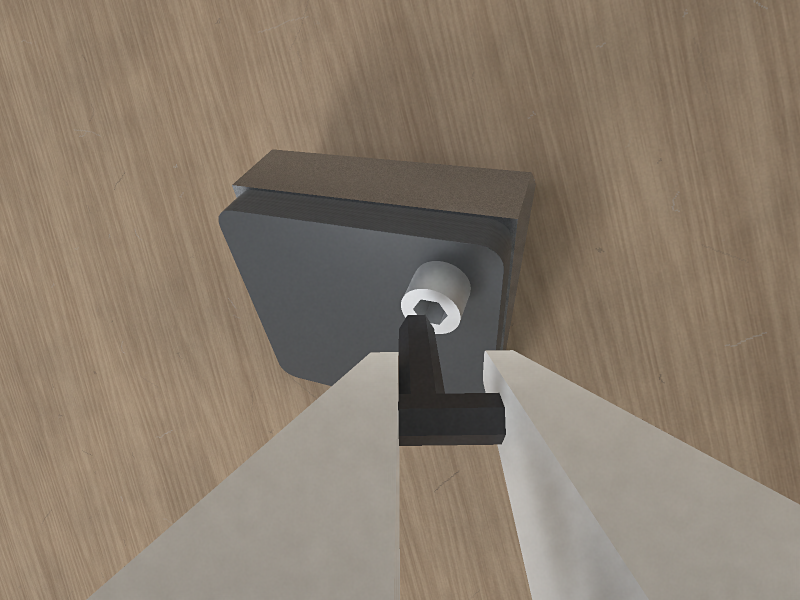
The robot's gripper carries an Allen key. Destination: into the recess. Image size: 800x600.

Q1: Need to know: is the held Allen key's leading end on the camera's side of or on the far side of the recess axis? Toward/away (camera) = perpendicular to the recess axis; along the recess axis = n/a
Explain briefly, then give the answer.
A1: Tip at (416, 328), recess at (430, 312)
Gap along the axis ≈ 8.6 mm
Pushed straight in, it lands at (427, 302)
Its miss has a component of 8.0 px towards the camera
Scale that way ≈ 2.8 px/mm
Offset = 8.0 / 2.8 = 2.9 mm
Final answer: Camera's side
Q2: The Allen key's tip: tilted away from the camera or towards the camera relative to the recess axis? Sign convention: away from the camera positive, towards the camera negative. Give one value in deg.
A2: 28
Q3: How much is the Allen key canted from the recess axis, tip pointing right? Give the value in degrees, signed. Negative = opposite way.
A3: -12
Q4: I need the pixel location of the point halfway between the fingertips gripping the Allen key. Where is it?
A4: (441, 365)
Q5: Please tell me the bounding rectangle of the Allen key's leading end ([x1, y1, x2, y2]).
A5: [402, 315, 430, 339]
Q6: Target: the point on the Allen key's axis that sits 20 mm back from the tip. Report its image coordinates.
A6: (420, 373)
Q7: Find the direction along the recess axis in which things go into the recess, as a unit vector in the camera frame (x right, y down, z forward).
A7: [0.34, -0.69, 0.65]
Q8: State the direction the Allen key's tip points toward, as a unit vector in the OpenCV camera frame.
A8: [0.00, -0.39, 0.92]
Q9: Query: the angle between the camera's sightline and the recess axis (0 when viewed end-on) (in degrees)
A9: 48
